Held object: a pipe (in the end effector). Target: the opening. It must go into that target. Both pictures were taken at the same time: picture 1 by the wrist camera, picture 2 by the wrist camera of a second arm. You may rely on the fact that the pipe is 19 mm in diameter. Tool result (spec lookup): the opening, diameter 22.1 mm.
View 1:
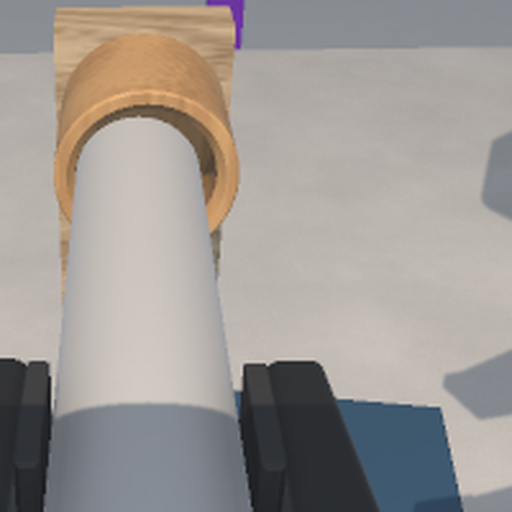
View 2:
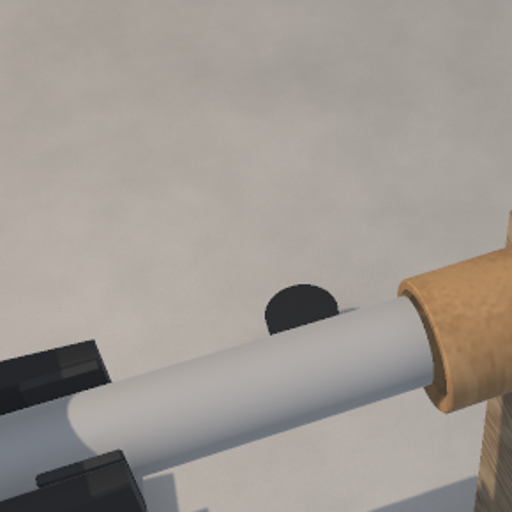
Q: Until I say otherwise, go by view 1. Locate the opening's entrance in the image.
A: (146, 179)

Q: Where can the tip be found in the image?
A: (137, 175)

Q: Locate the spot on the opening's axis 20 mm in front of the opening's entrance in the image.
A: (150, 245)

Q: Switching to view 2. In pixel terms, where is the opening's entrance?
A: (422, 347)

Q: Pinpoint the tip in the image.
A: (415, 340)

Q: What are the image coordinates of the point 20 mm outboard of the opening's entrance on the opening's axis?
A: (331, 378)

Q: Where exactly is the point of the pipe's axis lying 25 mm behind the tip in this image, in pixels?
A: (299, 376)

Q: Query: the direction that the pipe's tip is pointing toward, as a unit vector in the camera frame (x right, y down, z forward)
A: [0.93, -0.29, 0.21]

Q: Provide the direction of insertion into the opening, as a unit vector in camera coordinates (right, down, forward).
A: [0.93, -0.31, 0.20]

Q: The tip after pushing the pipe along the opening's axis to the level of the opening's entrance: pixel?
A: (420, 339)

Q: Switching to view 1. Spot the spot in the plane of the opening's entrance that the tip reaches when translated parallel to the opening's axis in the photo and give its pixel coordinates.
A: (137, 172)

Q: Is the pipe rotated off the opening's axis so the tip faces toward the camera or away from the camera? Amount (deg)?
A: 1° away

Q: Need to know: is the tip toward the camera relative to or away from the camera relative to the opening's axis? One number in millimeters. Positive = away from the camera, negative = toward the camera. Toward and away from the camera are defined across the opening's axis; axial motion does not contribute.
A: -1

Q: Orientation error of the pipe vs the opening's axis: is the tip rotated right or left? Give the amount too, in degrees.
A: 0°

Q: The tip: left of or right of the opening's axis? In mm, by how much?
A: 1 mm left

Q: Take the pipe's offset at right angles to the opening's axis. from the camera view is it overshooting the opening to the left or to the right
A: to the left
